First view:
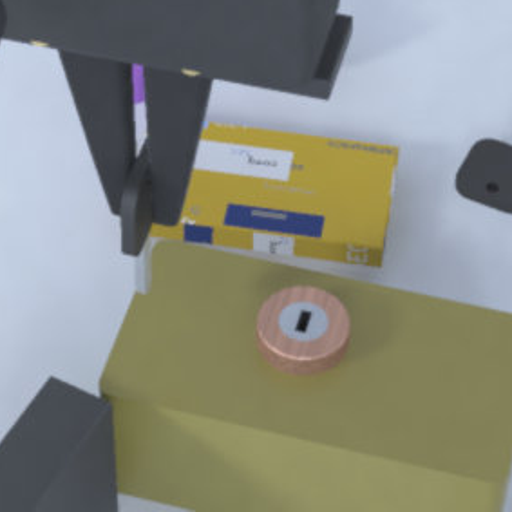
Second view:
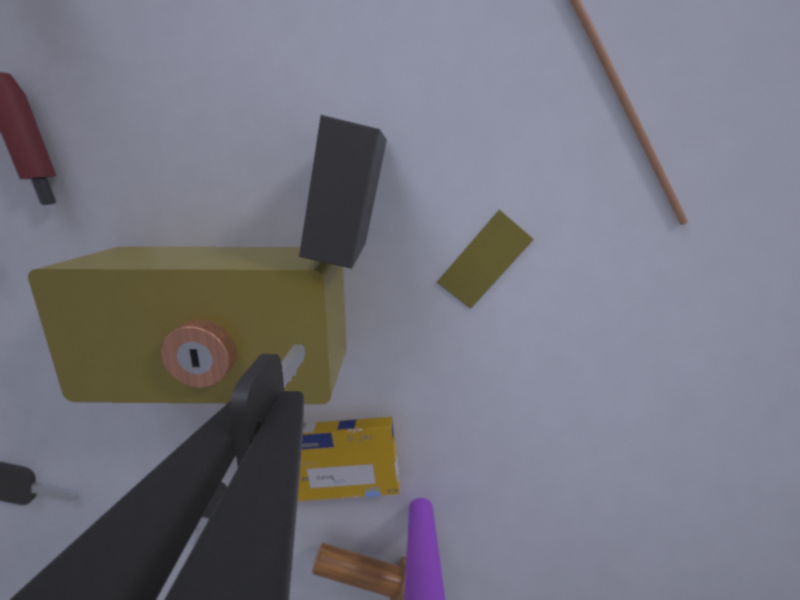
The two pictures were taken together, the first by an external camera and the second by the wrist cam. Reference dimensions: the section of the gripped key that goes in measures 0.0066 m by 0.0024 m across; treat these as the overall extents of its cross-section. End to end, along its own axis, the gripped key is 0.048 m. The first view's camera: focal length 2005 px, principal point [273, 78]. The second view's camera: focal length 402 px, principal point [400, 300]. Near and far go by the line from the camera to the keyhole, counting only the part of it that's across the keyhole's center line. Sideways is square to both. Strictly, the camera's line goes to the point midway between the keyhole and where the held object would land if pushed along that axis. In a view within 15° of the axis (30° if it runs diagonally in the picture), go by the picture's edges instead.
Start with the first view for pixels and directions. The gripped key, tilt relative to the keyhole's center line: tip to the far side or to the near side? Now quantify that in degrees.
Far side, 0.3 deg
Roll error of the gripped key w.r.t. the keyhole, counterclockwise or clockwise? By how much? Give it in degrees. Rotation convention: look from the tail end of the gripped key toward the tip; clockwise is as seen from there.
0.0 deg
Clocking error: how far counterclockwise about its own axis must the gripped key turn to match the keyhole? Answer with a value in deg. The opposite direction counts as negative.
0.0
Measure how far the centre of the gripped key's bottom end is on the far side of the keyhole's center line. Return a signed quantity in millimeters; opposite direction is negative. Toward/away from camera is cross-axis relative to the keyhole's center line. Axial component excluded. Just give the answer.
4
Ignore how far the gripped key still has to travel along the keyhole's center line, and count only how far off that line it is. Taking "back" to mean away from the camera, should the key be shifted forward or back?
forward
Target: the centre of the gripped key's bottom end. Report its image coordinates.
[143, 290]
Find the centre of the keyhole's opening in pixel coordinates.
[303, 321]
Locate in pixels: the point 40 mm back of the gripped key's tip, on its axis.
[143, 183]
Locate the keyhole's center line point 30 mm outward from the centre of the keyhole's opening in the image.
[307, 243]
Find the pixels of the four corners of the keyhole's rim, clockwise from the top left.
[301, 309], [312, 312], [305, 333], [294, 330]
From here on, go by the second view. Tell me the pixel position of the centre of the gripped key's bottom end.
[301, 349]
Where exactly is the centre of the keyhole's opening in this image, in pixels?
[194, 358]
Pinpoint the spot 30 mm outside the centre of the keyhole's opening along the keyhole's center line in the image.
[141, 405]
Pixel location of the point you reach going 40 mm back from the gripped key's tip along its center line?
[255, 422]
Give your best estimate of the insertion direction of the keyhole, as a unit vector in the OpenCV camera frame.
[0.02, -0.31, 0.95]
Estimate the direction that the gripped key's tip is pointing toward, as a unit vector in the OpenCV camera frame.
[0.03, -0.31, 0.95]
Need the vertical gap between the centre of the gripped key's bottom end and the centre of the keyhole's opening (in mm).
7 mm
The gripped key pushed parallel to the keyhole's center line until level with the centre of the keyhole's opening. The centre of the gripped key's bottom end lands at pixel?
[306, 340]
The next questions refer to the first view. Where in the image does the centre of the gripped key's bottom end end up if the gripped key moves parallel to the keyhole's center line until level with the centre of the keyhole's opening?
[144, 308]
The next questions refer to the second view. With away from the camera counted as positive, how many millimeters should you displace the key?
32 mm
